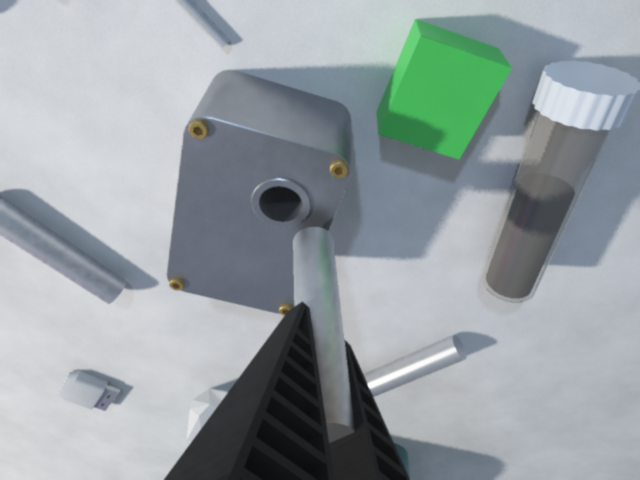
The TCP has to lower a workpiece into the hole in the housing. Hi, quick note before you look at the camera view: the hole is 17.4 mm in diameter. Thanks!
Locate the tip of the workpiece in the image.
(313, 242)
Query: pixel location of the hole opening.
(280, 204)
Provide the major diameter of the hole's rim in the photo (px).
44 px
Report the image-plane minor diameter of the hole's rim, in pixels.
35 px
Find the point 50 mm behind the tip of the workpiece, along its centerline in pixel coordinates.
(319, 344)
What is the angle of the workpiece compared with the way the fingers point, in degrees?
11 degrees
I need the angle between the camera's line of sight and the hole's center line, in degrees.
37 degrees
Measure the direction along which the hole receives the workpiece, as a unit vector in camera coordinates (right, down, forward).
[0.05, -0.64, 0.76]
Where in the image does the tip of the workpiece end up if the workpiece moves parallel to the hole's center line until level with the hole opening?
(313, 233)
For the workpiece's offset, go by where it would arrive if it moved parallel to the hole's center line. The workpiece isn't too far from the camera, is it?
Yes, it is.
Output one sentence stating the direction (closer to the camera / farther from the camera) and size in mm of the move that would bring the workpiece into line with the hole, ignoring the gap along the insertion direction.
Move it 12.4 mm closer to the camera.
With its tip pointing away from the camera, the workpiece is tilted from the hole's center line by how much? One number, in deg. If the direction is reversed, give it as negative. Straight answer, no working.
-1
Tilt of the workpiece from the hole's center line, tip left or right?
Left
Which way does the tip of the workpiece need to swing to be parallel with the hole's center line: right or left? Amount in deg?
Right, 6 degrees
